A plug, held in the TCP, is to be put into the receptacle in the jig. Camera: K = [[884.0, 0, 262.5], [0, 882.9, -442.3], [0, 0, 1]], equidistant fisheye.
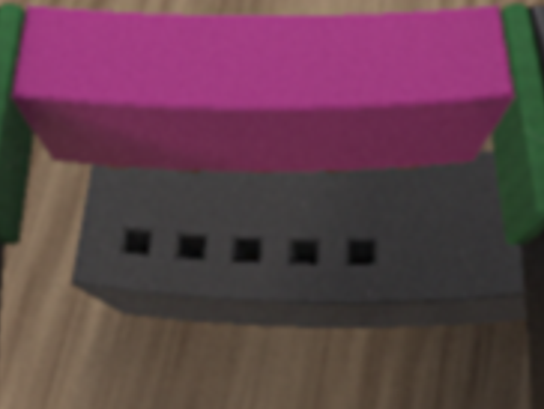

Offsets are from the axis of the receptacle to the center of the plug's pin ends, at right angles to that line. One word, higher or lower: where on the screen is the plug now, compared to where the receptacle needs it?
higher

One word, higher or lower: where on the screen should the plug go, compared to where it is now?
lower

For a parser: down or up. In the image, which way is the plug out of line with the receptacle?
up

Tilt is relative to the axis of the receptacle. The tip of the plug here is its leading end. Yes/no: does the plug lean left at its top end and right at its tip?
no

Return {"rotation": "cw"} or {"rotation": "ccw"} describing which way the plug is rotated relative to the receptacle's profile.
{"rotation": "ccw"}

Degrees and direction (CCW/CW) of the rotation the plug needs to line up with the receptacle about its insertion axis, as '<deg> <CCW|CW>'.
4 CW

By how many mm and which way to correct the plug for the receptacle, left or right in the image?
6.0 mm left

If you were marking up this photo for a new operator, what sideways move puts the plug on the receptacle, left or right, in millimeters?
Left, 6.0 mm
